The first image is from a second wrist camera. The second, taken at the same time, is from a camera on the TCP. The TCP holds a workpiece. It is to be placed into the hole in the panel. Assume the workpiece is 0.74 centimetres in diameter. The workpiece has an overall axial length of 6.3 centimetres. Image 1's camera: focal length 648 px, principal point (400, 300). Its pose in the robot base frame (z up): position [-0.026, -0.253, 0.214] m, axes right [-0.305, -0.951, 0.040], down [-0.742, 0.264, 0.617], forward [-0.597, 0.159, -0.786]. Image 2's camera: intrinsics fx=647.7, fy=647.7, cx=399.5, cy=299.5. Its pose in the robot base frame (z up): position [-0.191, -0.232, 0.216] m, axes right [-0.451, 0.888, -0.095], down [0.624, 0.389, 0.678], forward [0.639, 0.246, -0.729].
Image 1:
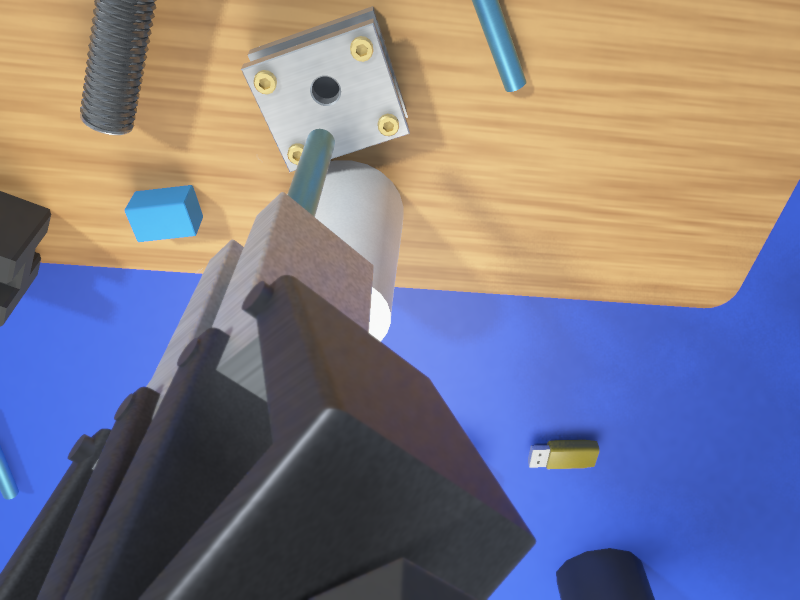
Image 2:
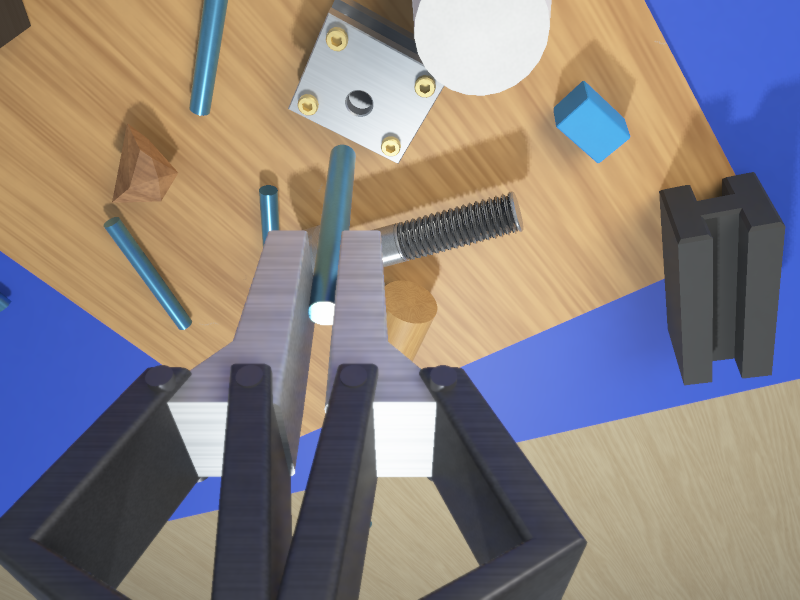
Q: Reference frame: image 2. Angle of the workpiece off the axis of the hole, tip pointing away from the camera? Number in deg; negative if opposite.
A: 0

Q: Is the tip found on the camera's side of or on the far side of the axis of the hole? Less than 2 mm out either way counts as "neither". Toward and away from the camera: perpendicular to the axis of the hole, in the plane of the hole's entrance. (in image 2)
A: neither

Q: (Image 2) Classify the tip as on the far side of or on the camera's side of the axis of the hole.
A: camera's side

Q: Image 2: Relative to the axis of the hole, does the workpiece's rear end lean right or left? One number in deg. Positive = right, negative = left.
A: 6

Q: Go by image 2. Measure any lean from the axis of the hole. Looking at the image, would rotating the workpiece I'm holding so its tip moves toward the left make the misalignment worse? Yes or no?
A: Yes
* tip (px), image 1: (321, 141)
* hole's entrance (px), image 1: (325, 91)
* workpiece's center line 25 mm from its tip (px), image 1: (305, 191)
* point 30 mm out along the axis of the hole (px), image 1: (320, 131)
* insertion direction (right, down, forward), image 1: [-0.04, -0.62, 0.79]
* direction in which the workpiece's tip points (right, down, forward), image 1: [0.05, -0.65, 0.76]
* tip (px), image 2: (342, 155)
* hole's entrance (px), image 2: (359, 103)
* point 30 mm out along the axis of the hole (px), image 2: (344, 150)
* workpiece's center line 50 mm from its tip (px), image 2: (329, 273)
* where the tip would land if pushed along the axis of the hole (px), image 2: (359, 101)
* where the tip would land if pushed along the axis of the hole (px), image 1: (327, 93)
